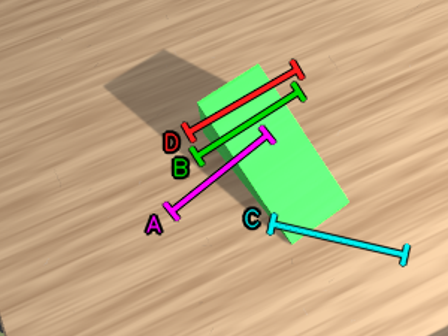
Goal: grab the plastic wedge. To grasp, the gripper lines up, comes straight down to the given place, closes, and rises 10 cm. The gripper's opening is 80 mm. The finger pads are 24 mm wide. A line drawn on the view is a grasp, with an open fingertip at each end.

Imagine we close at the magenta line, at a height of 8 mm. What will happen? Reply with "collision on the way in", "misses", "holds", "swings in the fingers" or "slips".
collision on the way in
